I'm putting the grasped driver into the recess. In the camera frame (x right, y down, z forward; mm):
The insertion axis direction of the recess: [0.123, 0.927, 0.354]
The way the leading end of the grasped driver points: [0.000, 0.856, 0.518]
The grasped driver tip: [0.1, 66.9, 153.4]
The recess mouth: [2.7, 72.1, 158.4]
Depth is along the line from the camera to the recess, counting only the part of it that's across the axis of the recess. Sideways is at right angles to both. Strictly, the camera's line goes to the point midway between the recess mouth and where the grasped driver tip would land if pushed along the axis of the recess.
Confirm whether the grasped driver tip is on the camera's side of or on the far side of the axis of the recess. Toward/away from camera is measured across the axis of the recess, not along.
Camera's side
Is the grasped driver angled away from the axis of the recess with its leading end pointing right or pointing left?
Left
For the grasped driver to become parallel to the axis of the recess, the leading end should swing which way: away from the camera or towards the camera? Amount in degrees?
Towards, 11 degrees
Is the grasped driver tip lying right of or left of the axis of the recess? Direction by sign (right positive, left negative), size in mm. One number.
-2.1
